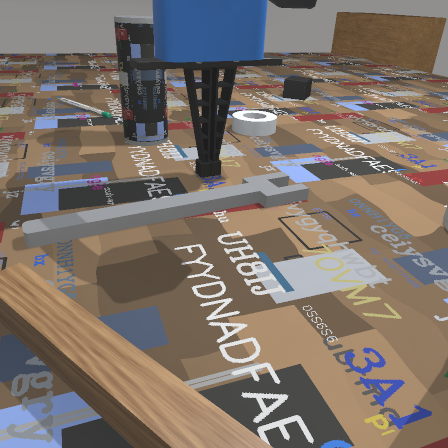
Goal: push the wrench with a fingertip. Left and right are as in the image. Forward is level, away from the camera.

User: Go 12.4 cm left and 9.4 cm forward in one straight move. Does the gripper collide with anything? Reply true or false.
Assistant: true
